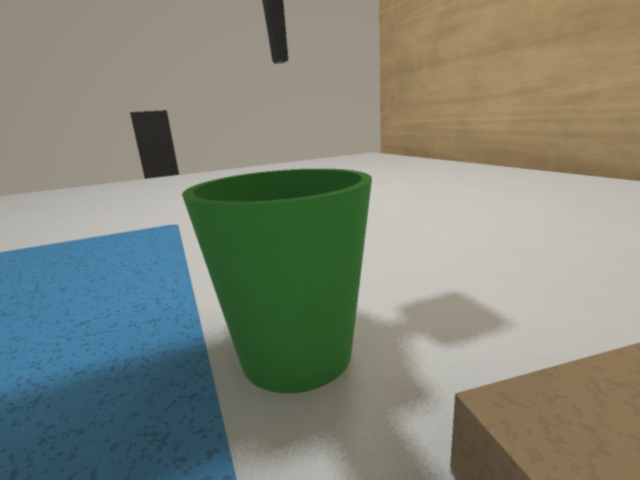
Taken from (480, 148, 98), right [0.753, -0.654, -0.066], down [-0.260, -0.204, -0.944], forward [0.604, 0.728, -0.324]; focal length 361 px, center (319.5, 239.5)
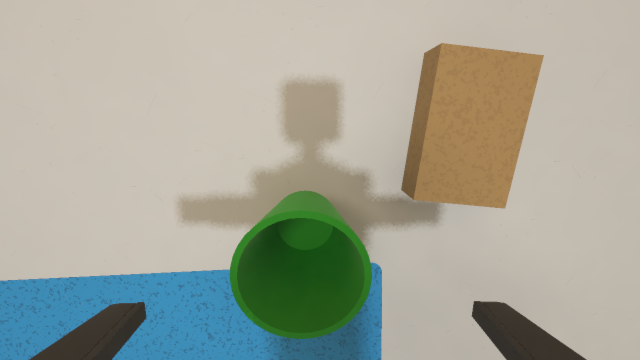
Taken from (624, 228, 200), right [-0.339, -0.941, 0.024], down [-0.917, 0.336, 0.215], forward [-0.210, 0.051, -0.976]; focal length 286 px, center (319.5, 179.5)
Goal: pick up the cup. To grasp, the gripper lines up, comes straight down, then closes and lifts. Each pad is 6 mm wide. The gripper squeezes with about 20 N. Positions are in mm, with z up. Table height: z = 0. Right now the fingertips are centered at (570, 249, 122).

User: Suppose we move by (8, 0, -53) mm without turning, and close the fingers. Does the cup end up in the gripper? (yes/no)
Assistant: no
